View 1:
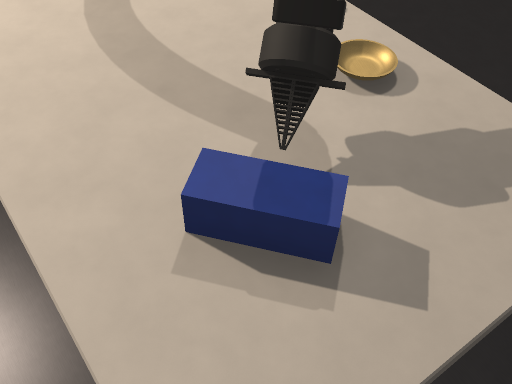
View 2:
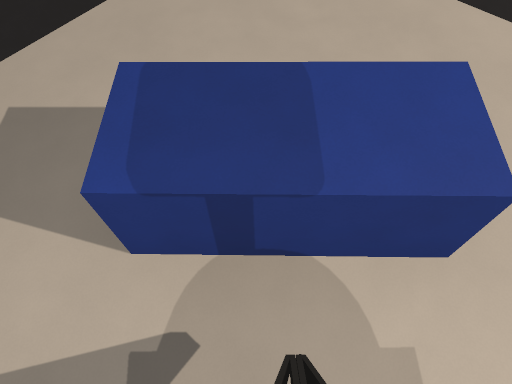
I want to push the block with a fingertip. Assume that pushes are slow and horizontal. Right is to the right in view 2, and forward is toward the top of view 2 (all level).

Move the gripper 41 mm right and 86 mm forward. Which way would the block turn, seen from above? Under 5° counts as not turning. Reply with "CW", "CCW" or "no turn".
CCW

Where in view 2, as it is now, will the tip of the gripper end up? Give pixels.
(381, 141)

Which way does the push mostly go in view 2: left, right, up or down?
up

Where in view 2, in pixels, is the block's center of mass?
(289, 163)

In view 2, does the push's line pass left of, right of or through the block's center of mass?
Right of it
